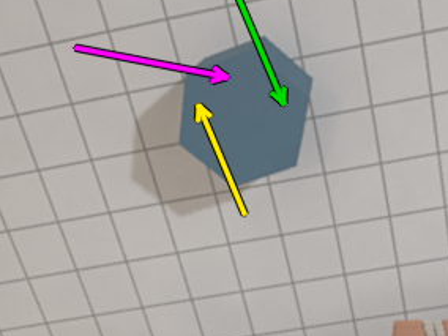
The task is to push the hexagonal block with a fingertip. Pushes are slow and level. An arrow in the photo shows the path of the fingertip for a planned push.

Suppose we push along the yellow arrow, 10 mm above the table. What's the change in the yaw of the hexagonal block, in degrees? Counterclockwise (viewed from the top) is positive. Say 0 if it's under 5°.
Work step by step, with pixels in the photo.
The push goes from [244, 213] to [199, 106].
In the photo, it goes mostly up.
The center of mass is at [249, 109]. Projected to the push's height, it's at [252, 104].
The push's line passes left of the center of mass.
Pushing up, left of the center of mass, turns it clockwise.
Answer: -40
